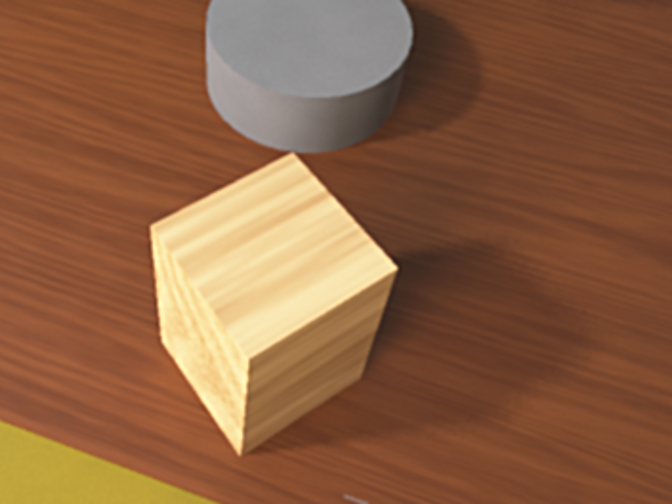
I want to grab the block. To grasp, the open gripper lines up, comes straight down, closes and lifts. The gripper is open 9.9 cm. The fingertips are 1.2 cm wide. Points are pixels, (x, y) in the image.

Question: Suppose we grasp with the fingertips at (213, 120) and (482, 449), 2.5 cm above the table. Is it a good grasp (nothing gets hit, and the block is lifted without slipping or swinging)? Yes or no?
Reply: Yes
